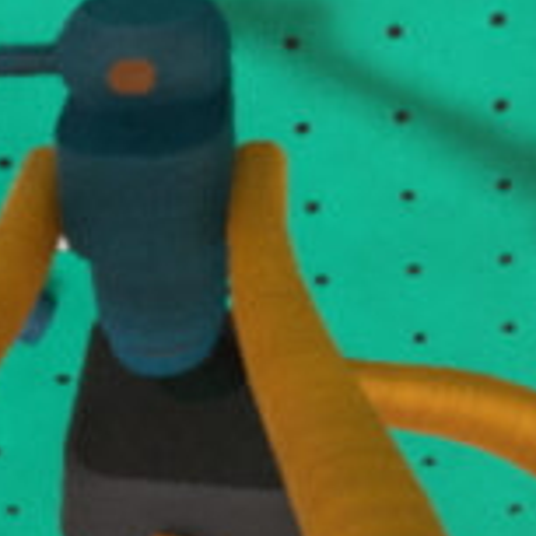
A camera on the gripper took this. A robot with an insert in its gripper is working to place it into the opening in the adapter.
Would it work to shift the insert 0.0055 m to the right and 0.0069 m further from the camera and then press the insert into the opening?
No. Tilt the insert's back end 8 degrees to the right and 6 degrees nearer to the camera, pivoting on its tip. Then make that move, and push it straight in.
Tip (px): (165, 336)
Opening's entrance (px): (198, 359)
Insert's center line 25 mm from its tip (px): (155, 190)
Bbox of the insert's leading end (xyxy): [114, 301, 216, 375]
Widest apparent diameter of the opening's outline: 101 px
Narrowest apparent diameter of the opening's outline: 84 px
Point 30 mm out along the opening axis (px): (216, 209)
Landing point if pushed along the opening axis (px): (160, 394)
